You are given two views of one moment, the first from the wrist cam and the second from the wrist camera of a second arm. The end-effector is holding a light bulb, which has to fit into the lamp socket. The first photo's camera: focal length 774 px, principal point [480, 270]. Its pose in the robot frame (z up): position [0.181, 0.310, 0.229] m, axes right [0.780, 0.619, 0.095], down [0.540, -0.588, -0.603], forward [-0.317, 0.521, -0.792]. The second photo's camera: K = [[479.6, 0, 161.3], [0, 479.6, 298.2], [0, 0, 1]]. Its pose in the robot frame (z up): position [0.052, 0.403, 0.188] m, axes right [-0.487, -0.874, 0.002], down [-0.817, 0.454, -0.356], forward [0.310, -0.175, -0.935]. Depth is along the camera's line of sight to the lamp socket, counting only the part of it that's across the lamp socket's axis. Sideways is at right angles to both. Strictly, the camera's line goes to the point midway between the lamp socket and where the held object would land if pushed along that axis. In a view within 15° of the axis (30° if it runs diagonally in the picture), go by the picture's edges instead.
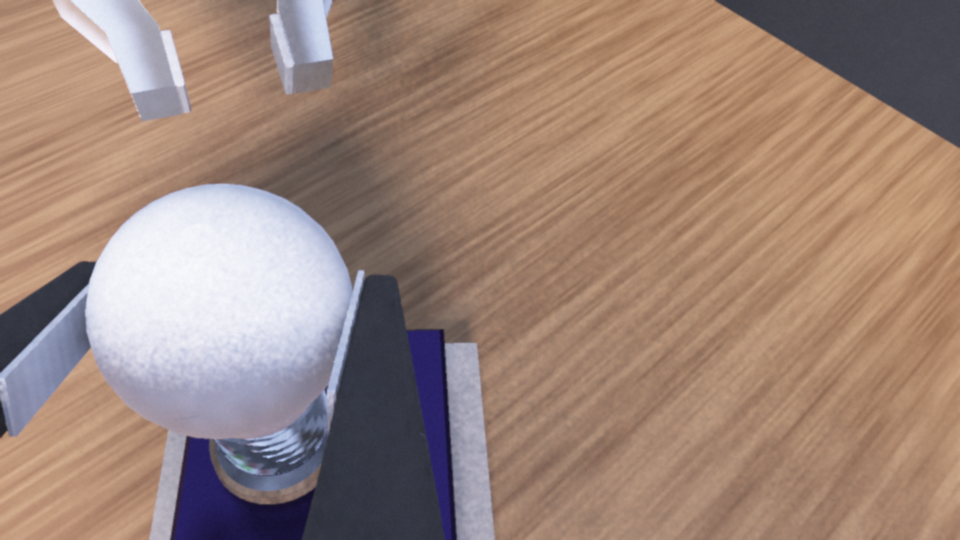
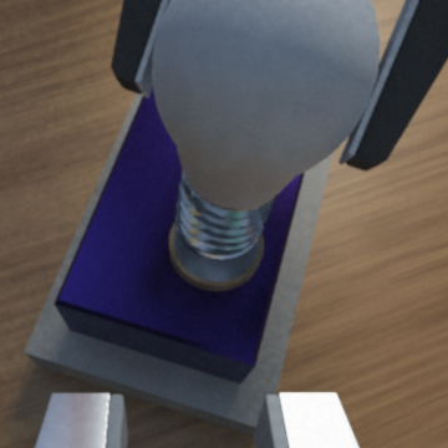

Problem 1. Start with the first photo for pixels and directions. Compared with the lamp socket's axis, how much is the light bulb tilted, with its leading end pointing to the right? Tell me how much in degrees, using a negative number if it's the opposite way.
3.0
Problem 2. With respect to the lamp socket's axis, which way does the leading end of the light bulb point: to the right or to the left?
right
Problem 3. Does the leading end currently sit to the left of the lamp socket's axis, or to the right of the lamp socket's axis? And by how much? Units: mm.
right, 0.6 mm
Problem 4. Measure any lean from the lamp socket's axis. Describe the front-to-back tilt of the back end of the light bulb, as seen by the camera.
Leaning toward the camera
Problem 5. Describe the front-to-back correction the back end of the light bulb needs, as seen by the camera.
Leaning away from the camera
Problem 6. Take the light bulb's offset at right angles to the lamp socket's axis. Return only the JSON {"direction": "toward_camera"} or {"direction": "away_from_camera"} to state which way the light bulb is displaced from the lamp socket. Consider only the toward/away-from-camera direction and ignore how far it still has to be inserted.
{"direction": "toward_camera"}
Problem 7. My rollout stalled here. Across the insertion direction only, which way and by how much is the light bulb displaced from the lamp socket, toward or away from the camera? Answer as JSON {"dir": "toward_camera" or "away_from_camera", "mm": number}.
{"dir": "toward_camera", "mm": 1.0}
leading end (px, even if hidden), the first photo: [273, 423]
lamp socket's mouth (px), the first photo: [274, 436]
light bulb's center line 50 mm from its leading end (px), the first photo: [230, 320]
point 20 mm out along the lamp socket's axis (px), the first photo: [263, 396]
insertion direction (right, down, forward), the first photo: [-0.09, 0.60, 0.79]
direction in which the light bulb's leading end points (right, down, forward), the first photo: [-0.08, 0.53, 0.85]
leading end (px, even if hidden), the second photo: [217, 225]
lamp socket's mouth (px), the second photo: [216, 241]
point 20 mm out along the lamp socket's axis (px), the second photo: [224, 208]
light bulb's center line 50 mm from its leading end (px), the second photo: [256, 86]
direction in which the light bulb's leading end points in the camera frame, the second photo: [-0.05, 0.43, 0.90]
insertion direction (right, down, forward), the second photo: [0.00, 0.36, 0.93]
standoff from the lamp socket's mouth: 8.7 mm
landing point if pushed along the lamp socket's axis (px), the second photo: [214, 239]
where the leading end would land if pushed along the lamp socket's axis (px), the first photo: [278, 439]
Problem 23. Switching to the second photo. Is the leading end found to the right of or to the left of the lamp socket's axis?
left
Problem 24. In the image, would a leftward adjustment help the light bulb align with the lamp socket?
No
